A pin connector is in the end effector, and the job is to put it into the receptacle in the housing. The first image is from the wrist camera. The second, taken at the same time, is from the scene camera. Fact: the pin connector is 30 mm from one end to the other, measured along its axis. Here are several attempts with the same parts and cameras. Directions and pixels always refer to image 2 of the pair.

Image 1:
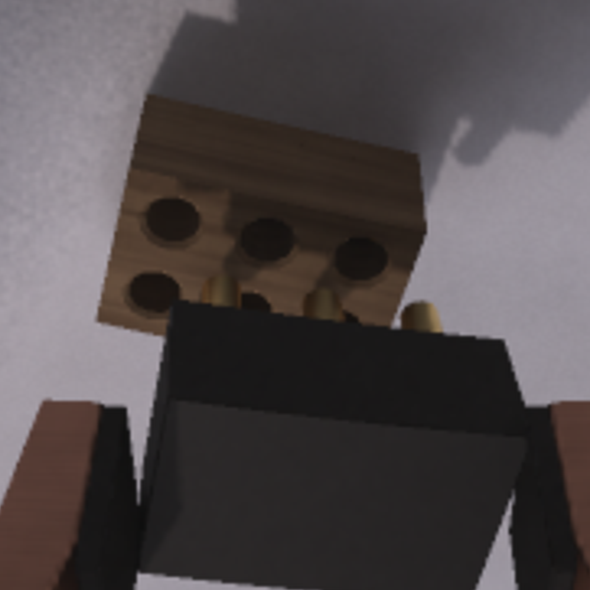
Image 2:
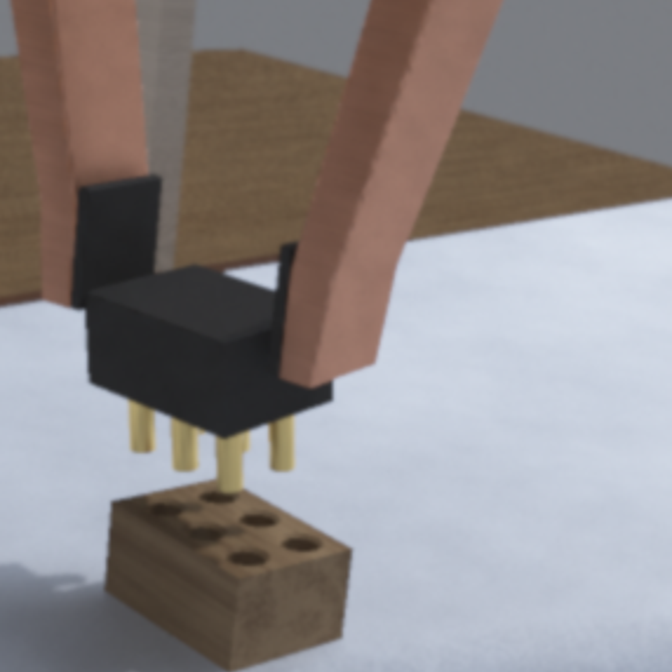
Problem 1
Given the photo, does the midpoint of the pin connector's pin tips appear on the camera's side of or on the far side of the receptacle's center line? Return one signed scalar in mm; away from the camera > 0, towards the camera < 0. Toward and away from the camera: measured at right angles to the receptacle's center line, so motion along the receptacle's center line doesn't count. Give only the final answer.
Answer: 5.8
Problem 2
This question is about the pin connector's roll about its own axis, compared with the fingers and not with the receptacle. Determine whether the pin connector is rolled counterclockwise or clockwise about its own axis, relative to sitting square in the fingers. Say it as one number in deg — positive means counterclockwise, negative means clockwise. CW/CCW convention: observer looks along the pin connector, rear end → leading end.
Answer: -12
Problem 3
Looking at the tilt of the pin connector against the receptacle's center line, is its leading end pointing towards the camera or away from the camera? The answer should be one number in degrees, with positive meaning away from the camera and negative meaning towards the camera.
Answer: 2
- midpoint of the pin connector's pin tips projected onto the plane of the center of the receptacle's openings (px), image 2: x=207, y=509
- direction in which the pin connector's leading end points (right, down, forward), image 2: [-0.03, 0.94, 0.34]

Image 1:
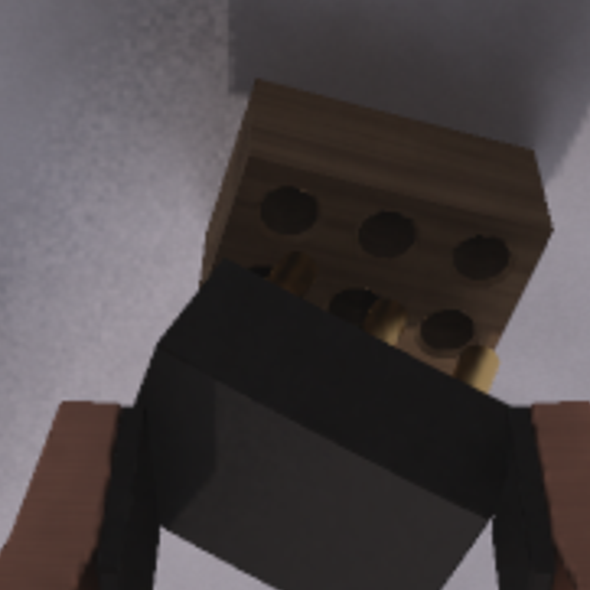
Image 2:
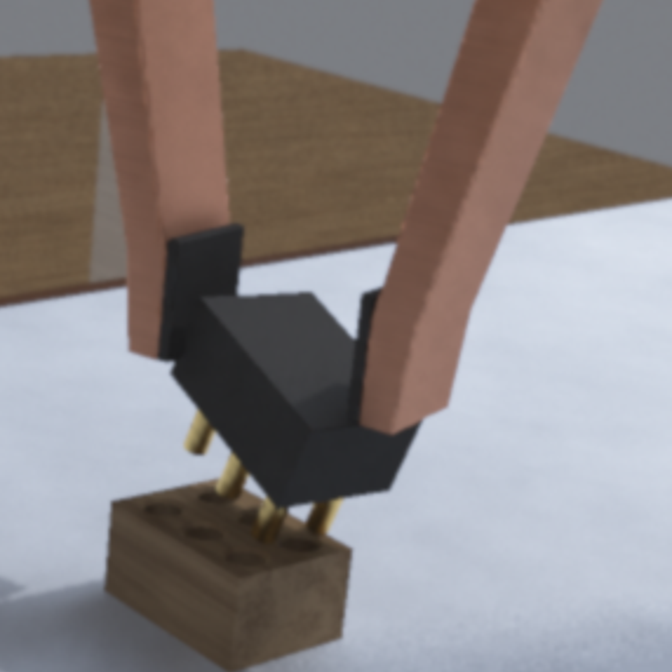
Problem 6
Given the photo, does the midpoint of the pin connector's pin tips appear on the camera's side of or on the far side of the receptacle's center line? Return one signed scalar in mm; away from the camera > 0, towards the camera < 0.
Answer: 5.8
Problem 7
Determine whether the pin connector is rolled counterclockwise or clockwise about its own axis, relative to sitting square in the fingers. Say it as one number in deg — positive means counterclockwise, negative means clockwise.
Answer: -21
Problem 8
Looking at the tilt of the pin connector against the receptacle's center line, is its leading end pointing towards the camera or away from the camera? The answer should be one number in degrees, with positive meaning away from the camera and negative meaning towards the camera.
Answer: 15
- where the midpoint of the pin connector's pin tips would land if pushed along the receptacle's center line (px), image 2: x=253, y=513
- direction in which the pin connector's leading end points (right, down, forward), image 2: [-0.39, 0.79, 0.47]
